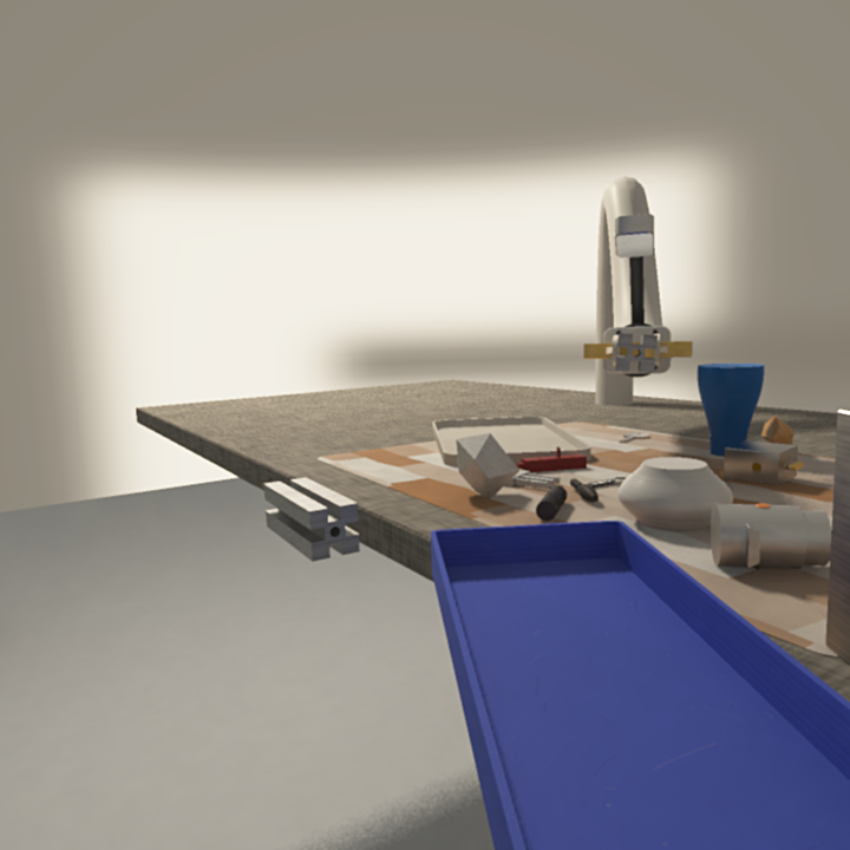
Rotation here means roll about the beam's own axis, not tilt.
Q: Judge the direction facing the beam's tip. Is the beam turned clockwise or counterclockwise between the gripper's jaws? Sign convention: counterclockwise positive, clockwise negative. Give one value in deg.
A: -5.0
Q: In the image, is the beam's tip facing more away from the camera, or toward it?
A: toward
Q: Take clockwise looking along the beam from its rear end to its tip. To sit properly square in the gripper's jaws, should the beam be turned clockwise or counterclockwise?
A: clockwise
